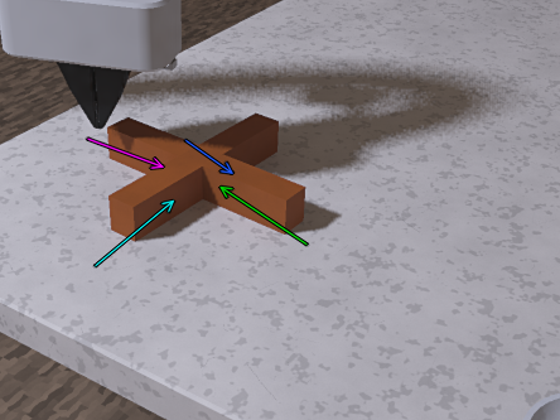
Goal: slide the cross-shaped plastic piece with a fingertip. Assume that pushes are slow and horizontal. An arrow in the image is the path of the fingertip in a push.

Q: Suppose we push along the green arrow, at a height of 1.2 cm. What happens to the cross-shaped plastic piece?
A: It slides, and turns counterclockwise by about 10° (seen from above).
